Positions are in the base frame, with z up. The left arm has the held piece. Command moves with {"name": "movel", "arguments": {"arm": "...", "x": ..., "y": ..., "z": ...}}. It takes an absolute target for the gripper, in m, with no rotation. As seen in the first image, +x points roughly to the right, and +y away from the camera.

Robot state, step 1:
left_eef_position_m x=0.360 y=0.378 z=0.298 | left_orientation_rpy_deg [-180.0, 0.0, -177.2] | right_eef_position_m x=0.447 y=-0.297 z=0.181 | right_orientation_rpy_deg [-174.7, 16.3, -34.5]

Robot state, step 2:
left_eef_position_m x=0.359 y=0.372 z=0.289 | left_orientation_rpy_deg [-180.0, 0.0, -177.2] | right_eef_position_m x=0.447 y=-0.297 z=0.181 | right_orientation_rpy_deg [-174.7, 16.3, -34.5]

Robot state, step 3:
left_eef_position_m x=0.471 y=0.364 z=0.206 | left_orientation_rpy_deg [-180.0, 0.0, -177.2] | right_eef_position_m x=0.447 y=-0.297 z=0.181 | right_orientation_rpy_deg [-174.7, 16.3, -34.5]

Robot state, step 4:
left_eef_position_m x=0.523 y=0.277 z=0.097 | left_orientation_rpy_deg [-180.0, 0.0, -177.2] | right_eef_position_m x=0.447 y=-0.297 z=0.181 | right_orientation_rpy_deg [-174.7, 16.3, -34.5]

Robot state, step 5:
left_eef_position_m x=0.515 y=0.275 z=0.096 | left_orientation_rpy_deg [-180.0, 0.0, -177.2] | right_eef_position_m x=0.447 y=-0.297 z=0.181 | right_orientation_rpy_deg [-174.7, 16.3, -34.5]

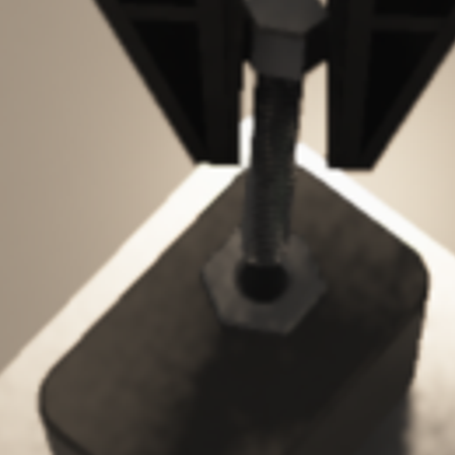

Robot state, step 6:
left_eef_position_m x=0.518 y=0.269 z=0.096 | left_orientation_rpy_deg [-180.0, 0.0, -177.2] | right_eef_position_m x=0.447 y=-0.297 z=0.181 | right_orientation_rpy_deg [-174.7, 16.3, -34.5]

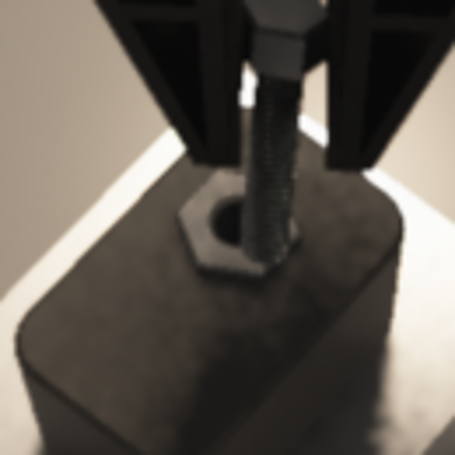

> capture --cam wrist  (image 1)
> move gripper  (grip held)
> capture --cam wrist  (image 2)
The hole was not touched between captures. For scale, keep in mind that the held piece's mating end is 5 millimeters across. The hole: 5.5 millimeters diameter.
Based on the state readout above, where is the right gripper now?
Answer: x=0.447 y=-0.297 z=0.181
